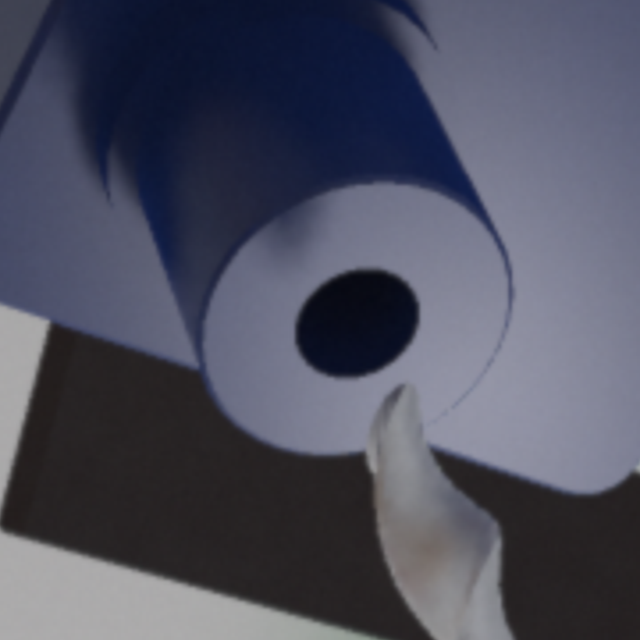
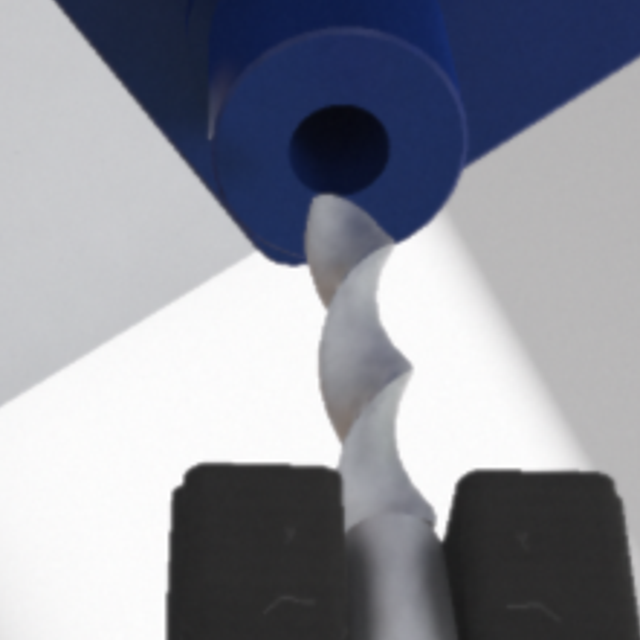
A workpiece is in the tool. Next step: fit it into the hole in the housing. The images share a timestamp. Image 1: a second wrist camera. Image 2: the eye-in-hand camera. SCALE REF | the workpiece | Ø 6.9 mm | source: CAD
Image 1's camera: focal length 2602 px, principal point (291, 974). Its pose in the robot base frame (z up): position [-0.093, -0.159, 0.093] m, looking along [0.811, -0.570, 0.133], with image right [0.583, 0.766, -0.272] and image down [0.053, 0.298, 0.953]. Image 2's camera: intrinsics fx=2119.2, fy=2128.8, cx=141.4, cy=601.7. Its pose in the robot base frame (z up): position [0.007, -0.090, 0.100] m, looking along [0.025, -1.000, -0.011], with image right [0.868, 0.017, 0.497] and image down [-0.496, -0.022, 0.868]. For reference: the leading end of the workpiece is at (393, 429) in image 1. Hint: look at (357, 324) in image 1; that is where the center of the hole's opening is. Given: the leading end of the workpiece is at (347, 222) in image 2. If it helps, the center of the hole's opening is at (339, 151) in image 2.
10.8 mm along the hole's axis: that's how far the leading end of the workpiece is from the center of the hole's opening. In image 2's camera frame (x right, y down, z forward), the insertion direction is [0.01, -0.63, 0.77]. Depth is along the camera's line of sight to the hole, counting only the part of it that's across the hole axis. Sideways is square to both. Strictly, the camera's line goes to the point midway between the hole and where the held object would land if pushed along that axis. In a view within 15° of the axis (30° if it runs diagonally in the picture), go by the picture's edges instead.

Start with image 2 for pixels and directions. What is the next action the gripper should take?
It's lined up and straight, so slide it straight in.

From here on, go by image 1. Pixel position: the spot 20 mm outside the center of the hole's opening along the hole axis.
(440, 517)

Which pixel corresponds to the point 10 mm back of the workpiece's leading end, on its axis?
(436, 530)

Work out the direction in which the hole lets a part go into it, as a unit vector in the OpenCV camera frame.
[-0.23, -0.73, 0.64]

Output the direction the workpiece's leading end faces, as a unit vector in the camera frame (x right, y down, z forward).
[-0.23, -0.73, 0.64]

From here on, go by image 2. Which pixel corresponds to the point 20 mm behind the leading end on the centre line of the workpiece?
(364, 362)

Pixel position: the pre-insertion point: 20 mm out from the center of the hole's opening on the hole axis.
(355, 276)

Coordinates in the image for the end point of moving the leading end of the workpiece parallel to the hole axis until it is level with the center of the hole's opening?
(339, 156)

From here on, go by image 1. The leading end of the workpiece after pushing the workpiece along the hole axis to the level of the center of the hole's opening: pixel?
(350, 328)

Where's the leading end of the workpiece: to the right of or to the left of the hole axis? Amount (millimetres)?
1 mm left

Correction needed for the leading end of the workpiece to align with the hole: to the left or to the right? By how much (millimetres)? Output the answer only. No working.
1 mm right
